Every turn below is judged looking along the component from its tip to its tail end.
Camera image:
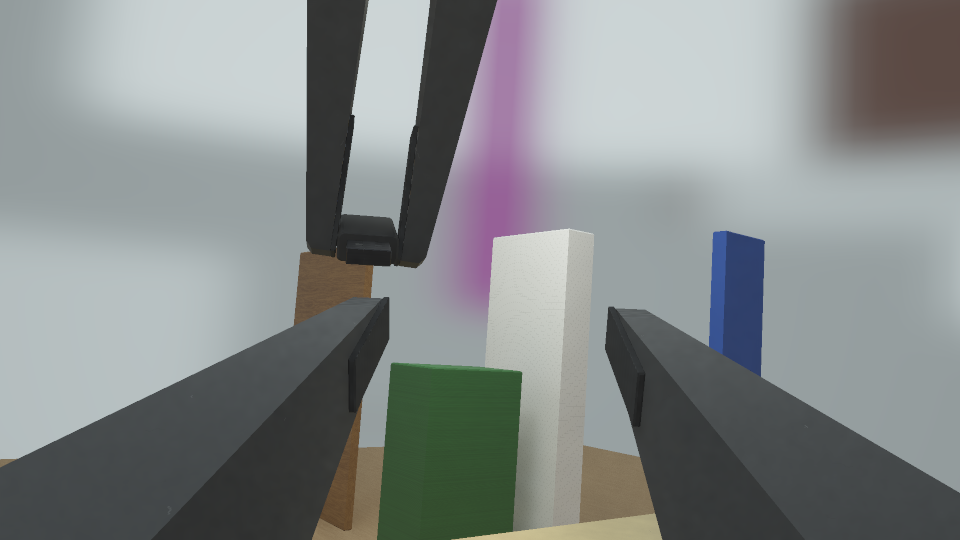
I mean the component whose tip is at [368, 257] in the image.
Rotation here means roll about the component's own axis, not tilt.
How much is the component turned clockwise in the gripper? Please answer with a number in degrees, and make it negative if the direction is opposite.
-4

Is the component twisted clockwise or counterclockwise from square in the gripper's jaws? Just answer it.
Counterclockwise
